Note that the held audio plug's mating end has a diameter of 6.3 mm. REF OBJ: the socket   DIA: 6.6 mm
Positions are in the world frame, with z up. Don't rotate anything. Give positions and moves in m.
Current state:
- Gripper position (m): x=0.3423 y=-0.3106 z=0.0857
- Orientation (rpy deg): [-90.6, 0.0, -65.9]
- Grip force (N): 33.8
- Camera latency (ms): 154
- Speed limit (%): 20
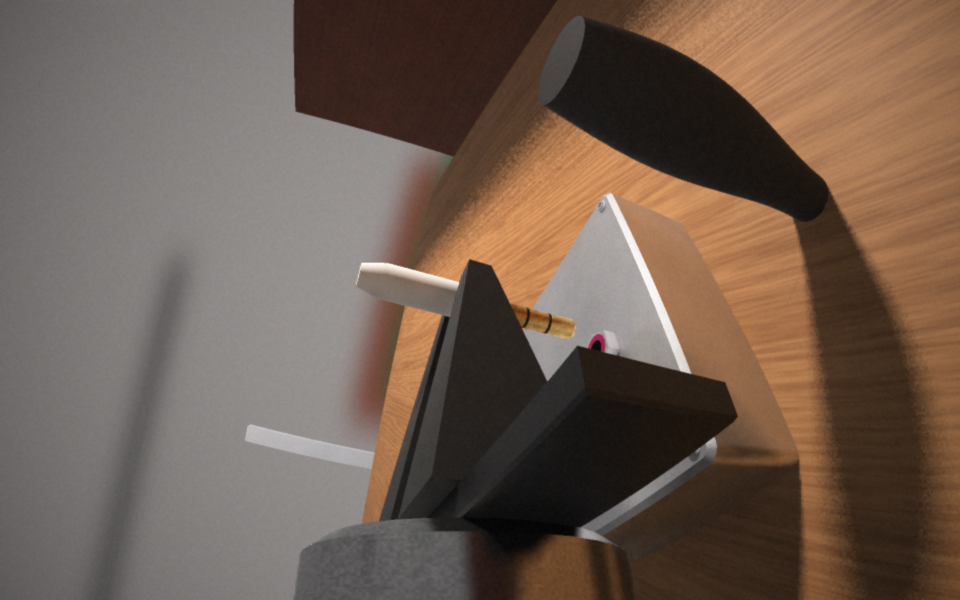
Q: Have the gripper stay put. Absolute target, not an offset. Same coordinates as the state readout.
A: x=0.3423 y=-0.3106 z=0.0857

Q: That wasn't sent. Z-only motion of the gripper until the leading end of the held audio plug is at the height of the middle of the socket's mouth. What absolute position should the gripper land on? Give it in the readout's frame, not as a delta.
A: x=0.3423 y=-0.3106 z=0.0777

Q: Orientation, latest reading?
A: [-90.6, 0.0, -65.9]
